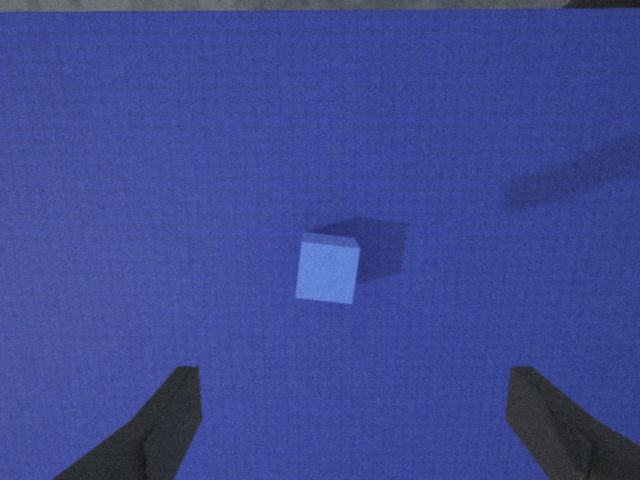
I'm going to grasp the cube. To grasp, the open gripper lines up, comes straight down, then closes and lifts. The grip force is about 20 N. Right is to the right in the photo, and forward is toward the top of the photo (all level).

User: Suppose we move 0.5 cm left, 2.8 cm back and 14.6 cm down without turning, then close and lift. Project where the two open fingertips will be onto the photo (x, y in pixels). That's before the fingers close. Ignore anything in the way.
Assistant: (262, 305) and (394, 305)

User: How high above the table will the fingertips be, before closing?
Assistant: 0.6 cm

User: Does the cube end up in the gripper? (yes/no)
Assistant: no

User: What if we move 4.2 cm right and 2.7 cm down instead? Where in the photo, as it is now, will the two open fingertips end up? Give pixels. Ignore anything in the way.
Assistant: (333, 350) and (581, 350)

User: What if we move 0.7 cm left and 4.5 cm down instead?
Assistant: (219, 330) and (439, 330)

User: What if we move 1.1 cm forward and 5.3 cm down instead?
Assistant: (237, 299) and (449, 299)

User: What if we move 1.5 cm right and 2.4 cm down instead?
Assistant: (262, 354) and (515, 354)

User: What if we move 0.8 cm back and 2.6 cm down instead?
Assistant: (224, 370) and (471, 370)

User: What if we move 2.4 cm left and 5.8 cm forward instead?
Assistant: (102, 206) and (441, 205)

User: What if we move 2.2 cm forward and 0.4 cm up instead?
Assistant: (191, 331) and (521, 331)
